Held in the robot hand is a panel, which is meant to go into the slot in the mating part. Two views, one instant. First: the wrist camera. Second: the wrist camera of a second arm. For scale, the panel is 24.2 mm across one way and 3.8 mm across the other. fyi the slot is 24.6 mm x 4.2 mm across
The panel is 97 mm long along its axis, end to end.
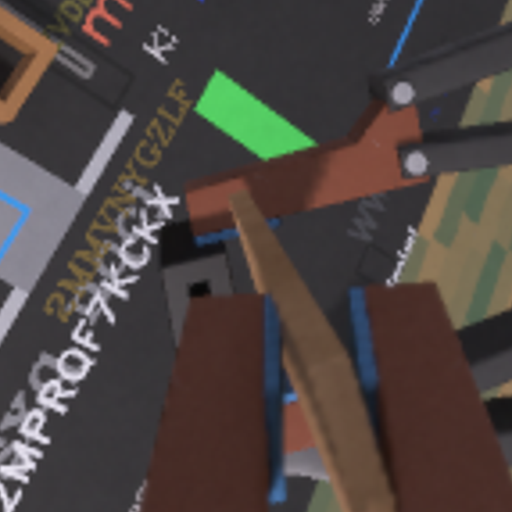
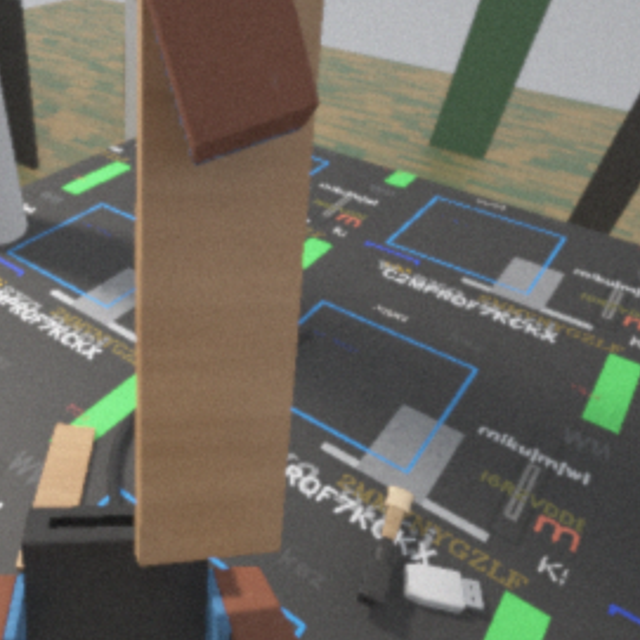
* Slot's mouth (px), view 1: (209, 346)
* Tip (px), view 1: (255, 251)
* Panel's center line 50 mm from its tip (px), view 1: (292, 330)
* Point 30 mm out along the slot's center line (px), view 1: (220, 407)
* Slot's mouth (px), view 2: (115, 520)
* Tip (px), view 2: (207, 552)
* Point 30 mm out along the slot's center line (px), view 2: (113, 365)
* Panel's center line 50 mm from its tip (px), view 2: (220, 251)
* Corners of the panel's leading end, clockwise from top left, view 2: (135, 553), (271, 540), (279, 552), (139, 566)
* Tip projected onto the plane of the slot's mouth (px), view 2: (207, 553)
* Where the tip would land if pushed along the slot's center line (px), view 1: (255, 251)
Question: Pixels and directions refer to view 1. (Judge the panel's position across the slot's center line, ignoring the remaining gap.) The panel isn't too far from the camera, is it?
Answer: No, it isn't.
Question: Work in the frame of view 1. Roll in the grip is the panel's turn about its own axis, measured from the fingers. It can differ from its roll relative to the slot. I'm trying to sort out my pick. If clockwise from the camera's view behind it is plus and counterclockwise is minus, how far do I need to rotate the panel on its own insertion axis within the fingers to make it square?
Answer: 15.4°
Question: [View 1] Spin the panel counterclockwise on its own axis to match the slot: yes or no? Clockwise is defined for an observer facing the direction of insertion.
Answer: No
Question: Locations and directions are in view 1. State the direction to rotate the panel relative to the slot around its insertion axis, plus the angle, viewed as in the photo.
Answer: clockwise, 6.7°
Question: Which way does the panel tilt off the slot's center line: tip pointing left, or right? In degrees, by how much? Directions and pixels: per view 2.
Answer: 0.0 degrees
